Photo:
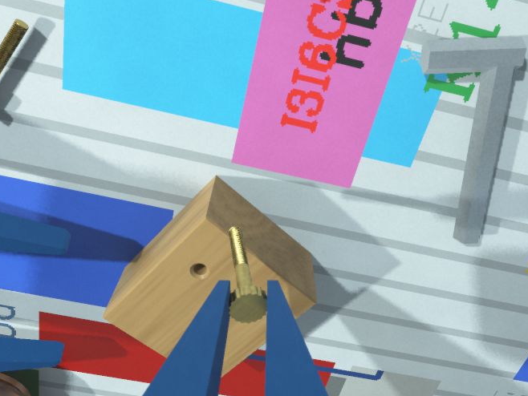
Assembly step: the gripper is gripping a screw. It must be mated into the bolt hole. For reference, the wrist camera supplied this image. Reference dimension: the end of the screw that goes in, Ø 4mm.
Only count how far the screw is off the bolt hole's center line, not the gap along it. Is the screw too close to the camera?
Yes.

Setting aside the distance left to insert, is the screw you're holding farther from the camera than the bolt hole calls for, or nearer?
Nearer

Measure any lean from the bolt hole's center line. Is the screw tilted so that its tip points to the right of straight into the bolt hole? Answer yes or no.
no

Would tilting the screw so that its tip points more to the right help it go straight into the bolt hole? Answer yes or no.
yes

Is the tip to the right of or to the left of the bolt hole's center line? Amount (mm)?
right, 8.4 mm

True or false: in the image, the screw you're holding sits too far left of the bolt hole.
False

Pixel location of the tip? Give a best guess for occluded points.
[235, 231]

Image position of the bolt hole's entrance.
[199, 271]

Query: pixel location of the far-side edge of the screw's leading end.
[234, 237]

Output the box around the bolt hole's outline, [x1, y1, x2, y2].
[192, 265, 206, 276]

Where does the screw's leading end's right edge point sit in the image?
[241, 232]

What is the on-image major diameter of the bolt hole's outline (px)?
14 px

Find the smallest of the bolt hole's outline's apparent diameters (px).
11 px

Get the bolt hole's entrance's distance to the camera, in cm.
15.1 cm

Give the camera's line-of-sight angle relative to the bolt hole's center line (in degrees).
37°

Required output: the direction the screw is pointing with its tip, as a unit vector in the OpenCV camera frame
[-0.17, -0.53, 0.83]

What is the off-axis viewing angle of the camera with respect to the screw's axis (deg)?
35°

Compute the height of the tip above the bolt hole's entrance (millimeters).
1.6 mm

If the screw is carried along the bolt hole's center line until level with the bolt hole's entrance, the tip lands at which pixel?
[235, 228]

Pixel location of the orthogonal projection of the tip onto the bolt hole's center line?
[199, 274]

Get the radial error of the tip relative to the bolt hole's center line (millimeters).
19.4 mm
